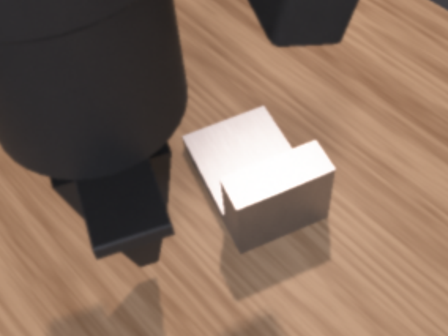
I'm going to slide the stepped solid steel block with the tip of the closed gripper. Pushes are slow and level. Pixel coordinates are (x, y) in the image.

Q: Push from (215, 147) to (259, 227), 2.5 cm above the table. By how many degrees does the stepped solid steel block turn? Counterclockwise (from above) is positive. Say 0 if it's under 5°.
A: 26
